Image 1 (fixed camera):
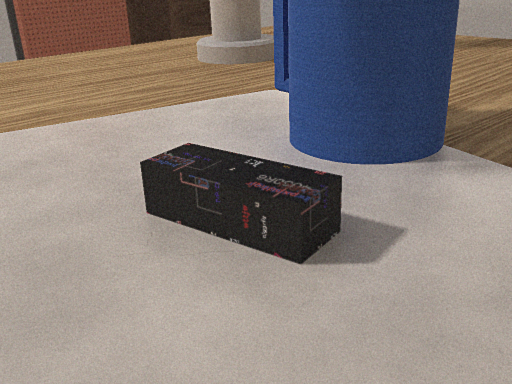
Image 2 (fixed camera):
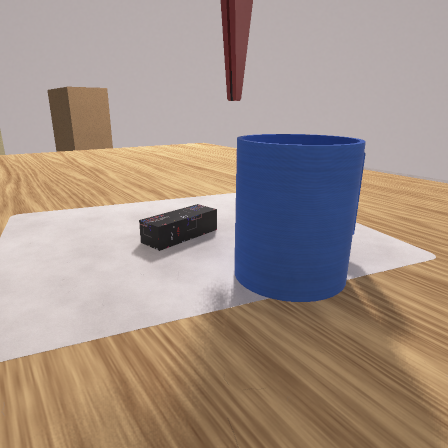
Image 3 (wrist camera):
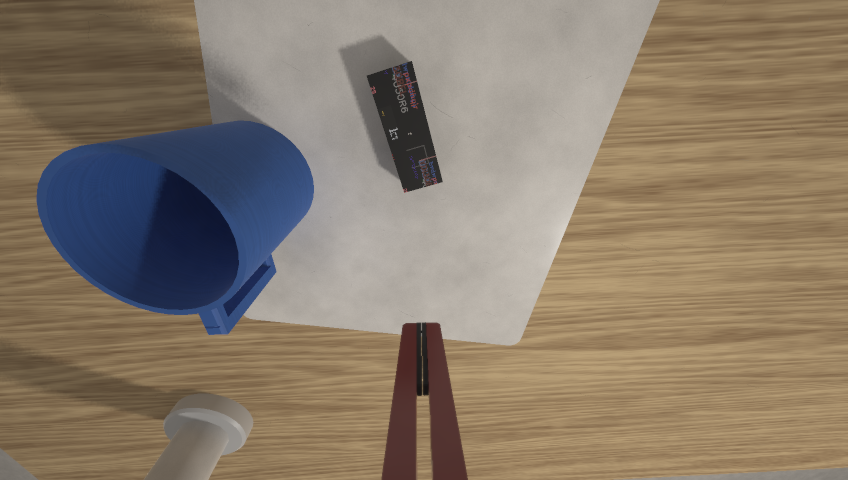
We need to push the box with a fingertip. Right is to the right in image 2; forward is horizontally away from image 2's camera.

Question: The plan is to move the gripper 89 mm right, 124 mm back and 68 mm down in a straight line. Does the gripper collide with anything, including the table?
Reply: Yes
